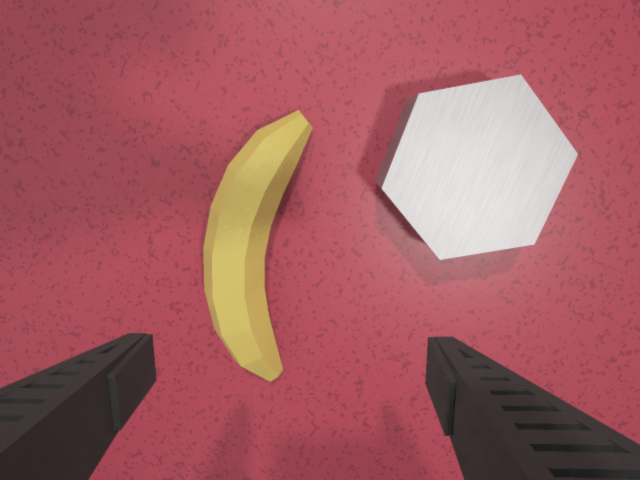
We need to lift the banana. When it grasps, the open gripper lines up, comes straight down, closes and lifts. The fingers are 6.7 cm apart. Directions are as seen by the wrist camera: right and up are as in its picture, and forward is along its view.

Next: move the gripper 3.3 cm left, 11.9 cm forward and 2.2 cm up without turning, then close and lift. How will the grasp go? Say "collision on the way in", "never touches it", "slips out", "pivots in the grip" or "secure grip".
secure grip

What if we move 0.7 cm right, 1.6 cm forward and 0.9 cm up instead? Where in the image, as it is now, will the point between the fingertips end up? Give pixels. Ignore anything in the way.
(318, 311)
